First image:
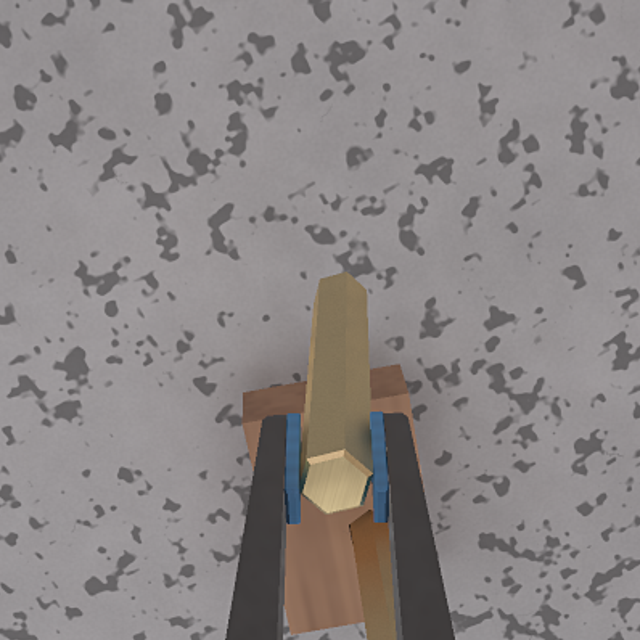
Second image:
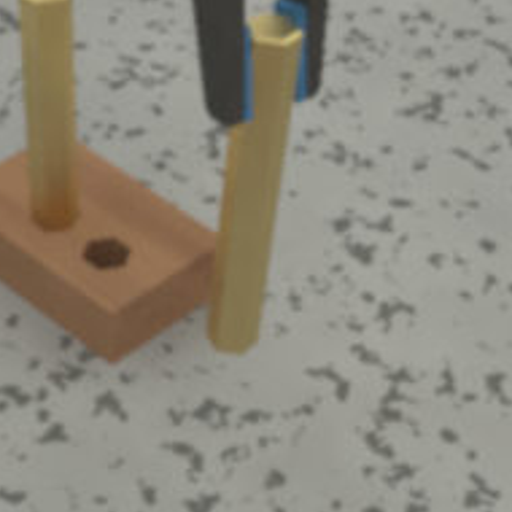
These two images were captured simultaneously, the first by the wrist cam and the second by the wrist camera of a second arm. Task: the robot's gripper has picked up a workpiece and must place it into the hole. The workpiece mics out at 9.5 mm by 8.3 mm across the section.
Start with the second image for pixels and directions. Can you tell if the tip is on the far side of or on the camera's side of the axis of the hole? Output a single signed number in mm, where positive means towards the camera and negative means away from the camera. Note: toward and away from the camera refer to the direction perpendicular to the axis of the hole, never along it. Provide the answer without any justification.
25

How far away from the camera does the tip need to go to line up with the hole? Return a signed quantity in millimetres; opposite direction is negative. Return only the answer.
25

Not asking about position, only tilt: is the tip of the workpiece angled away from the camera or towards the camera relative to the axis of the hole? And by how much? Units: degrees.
Towards, 4°

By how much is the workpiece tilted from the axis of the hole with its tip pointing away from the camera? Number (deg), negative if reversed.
-4

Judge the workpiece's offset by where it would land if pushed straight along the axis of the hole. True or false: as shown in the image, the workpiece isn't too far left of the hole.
True

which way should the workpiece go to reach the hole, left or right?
left

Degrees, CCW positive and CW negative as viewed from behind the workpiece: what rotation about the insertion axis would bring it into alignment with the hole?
23°

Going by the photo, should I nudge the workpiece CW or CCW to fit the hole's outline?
Nudge it 23° CCW.

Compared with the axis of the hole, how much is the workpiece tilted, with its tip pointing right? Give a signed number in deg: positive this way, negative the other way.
-2

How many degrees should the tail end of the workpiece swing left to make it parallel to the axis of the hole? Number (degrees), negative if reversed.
2

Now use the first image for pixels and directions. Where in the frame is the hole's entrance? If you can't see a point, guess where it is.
(361, 465)

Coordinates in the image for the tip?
(340, 295)

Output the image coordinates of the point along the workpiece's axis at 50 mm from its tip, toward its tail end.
(336, 436)

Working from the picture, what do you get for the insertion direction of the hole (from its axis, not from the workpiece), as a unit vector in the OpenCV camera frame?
[-0.05, -0.40, 0.91]

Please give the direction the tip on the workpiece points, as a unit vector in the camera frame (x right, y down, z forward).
[0.03, -0.44, 0.90]

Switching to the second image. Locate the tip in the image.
(231, 341)

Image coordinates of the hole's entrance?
(106, 253)

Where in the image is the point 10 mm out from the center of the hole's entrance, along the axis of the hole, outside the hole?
(106, 213)

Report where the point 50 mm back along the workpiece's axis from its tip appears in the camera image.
(263, 97)

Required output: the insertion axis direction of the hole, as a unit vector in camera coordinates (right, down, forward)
[-0.05, 0.65, 0.76]

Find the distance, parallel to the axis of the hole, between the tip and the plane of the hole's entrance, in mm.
2 mm

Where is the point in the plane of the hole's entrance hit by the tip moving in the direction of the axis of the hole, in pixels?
(230, 350)

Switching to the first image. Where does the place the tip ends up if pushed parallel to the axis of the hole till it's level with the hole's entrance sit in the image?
(339, 291)
